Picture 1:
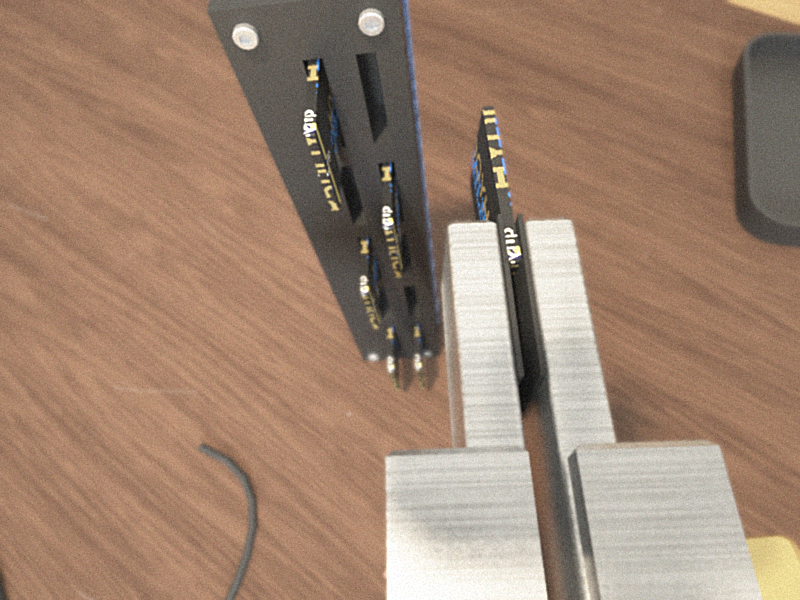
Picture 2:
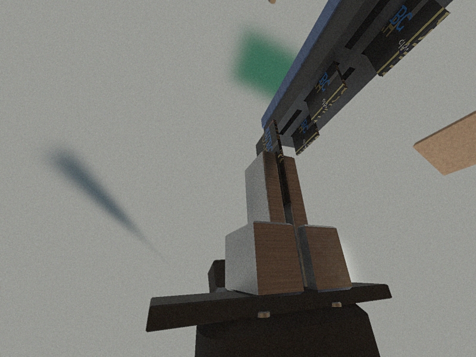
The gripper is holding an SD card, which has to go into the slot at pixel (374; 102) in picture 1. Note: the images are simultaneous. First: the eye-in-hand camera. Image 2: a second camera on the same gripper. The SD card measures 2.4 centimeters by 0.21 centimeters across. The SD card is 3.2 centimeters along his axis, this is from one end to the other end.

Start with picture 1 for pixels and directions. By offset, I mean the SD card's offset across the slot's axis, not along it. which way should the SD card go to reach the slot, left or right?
left
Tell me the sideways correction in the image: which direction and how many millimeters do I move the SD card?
Left, 22 mm
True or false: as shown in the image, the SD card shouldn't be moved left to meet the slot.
False
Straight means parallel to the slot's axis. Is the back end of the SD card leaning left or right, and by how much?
Right, 3°
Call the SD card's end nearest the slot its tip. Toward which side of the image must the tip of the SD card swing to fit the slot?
Right
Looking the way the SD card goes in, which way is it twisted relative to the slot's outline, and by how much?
Clockwise, 5°
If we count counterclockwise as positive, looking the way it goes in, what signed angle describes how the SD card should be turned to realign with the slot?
5°
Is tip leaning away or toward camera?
toward
